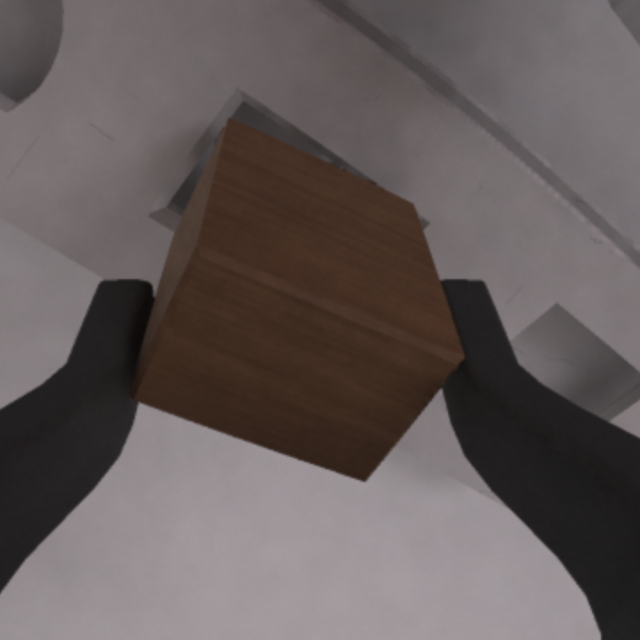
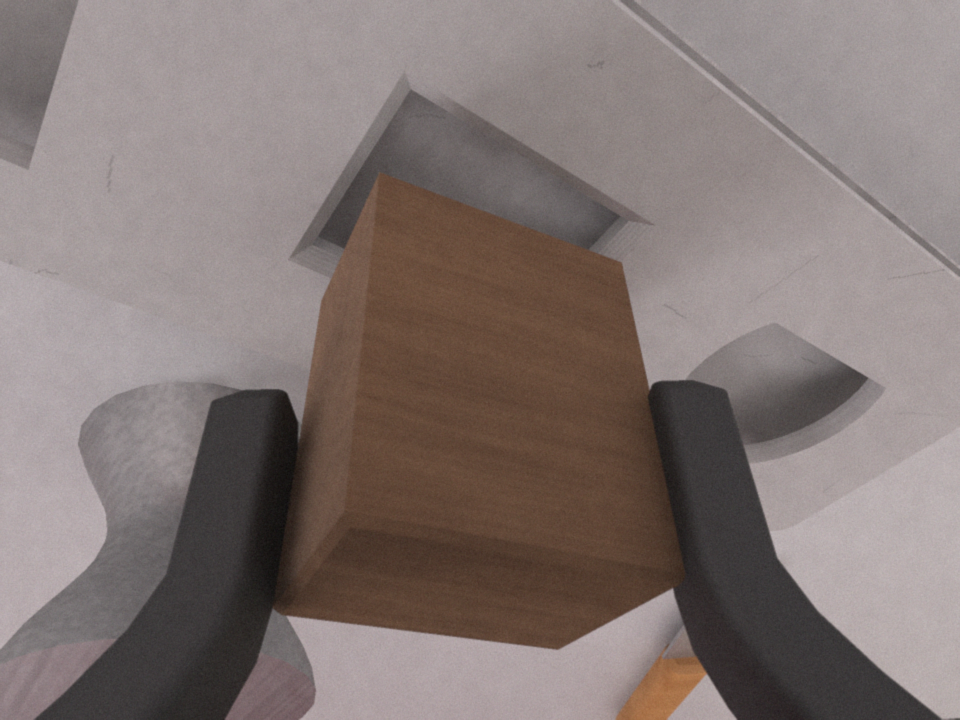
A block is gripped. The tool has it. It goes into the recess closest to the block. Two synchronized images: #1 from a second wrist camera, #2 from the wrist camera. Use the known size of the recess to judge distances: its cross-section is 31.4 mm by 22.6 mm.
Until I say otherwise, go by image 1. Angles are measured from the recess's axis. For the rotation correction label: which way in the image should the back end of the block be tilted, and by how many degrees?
Left, 4°
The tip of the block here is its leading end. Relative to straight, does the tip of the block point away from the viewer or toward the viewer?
away
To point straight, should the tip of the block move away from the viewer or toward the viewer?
toward
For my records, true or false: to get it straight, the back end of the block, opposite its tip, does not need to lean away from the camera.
False
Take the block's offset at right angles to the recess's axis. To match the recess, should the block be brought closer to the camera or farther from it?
Farther
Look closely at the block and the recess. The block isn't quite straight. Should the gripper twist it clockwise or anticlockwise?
clockwise
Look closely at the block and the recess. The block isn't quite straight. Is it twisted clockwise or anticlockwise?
anticlockwise
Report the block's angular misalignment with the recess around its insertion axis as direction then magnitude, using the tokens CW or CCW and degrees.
CCW 9
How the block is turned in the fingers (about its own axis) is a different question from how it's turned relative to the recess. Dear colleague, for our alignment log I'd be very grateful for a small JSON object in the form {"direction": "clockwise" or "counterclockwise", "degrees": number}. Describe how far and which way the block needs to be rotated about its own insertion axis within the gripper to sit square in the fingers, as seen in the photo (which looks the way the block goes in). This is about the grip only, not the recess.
{"direction": "counterclockwise", "degrees": 26}
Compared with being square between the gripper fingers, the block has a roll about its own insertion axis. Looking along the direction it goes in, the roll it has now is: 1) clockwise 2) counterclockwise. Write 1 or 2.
1
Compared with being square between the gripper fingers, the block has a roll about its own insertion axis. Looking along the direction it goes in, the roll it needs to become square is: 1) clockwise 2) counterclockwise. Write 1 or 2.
2
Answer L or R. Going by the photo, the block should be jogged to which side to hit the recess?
L
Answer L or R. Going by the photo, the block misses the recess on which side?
R
